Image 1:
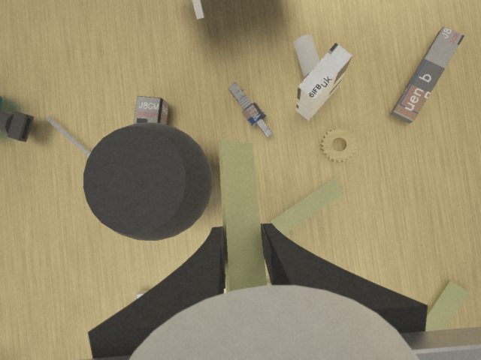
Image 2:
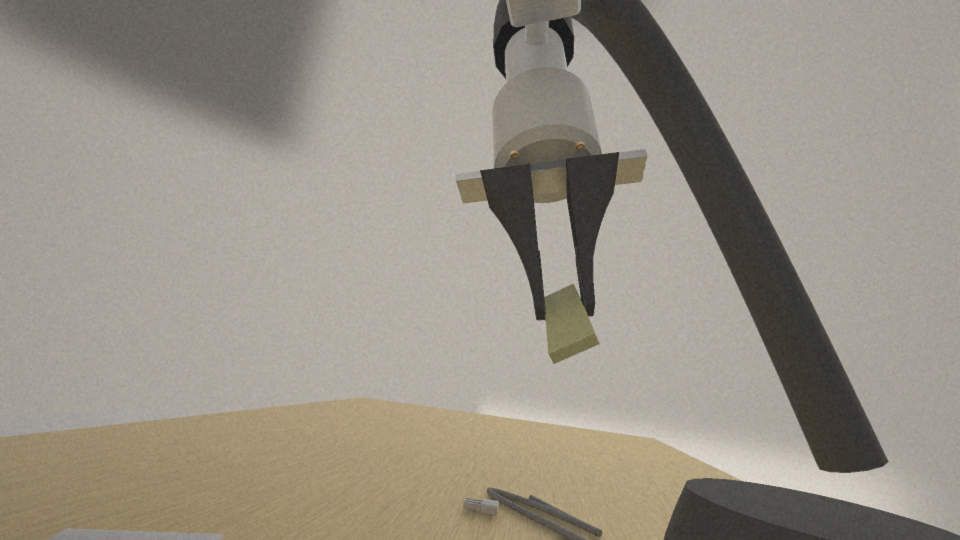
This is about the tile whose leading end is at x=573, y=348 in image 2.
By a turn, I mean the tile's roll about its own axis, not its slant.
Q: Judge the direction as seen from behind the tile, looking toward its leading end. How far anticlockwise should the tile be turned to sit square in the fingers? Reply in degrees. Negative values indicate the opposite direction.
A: 21
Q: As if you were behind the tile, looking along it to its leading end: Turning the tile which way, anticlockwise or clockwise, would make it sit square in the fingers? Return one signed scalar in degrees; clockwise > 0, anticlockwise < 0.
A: -21
